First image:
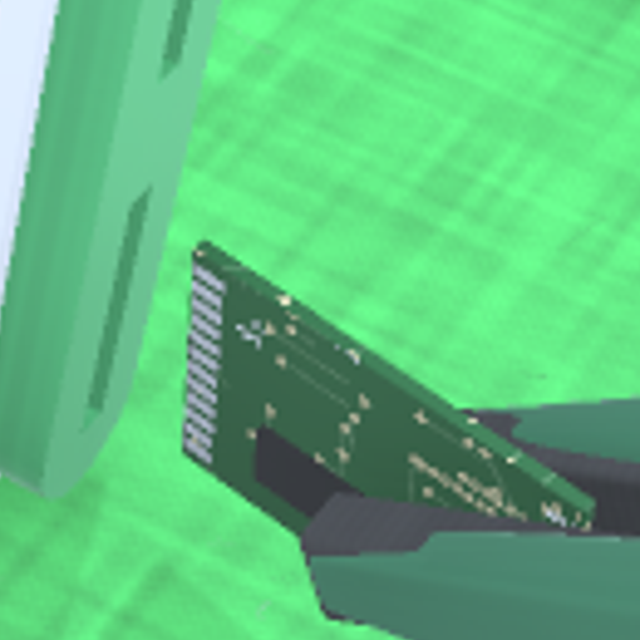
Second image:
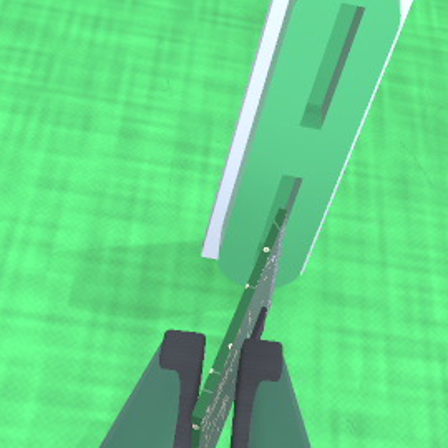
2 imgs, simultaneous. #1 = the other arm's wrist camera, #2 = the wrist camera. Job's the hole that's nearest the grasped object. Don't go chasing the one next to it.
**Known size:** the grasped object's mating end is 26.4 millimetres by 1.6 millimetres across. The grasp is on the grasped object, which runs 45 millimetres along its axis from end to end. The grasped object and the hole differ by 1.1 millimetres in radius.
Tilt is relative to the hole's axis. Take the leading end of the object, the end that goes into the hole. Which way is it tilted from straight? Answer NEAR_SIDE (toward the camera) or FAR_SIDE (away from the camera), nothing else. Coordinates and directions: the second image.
FAR_SIDE
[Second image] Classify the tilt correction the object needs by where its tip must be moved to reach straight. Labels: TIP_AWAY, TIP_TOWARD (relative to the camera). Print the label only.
TIP_TOWARD
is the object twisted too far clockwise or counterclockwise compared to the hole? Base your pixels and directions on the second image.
counterclockwise
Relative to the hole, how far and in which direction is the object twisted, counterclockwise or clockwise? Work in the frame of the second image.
It's twisted 7° counterclockwise.
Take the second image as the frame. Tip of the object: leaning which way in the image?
Right
